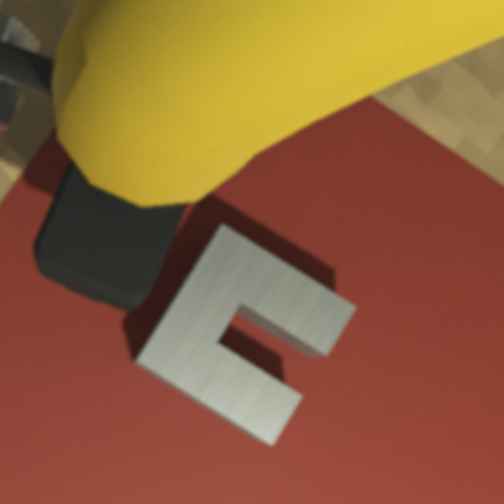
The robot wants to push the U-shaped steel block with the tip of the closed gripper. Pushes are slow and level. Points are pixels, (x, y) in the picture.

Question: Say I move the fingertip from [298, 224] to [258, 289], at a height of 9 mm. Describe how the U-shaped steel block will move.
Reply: It slides along with almost no turn.
